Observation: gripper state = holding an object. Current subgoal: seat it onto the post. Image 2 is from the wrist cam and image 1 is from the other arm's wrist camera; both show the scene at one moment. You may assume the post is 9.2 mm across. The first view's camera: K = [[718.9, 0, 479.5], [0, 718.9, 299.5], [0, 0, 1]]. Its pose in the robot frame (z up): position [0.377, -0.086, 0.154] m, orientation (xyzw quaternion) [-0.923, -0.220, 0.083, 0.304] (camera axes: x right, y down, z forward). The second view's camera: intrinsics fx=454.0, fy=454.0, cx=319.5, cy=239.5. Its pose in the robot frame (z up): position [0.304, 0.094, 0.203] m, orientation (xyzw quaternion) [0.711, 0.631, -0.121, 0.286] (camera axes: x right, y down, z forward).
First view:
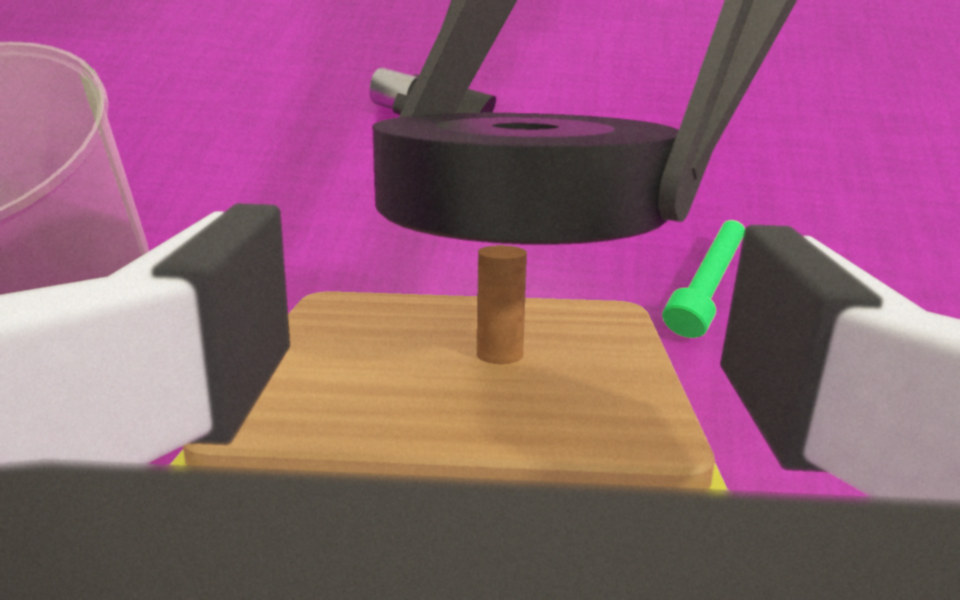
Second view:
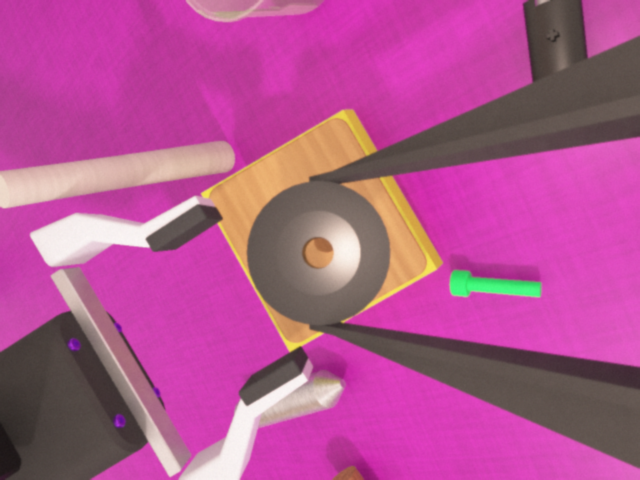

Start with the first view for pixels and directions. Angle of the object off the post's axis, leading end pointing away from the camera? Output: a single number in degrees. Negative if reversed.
0.0
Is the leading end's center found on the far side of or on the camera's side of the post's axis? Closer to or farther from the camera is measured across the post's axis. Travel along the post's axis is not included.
Camera's side
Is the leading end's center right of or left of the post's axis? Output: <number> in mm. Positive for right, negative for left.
3
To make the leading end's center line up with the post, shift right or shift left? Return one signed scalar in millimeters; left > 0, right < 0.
3
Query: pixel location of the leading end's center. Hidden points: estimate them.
(522, 208)
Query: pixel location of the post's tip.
(502, 251)
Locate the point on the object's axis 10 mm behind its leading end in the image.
(524, 150)
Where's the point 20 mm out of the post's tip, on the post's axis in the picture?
(505, 142)
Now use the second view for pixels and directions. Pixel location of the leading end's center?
(320, 252)
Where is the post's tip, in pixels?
(325, 241)
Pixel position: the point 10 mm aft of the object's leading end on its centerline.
(318, 252)
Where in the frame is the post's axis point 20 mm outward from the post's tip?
(322, 239)
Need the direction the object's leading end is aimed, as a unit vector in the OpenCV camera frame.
[0.06, 0.03, 1.00]
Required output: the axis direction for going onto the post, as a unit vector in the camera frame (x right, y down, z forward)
[0.06, 0.03, 1.00]
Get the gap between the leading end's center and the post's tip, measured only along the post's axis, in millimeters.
9 mm
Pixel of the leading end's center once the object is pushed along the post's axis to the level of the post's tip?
(321, 252)
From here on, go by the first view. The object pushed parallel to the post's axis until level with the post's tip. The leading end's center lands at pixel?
(520, 257)
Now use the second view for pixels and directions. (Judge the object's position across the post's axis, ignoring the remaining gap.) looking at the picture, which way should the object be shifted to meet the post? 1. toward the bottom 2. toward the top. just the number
2
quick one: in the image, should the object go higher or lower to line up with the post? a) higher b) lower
a
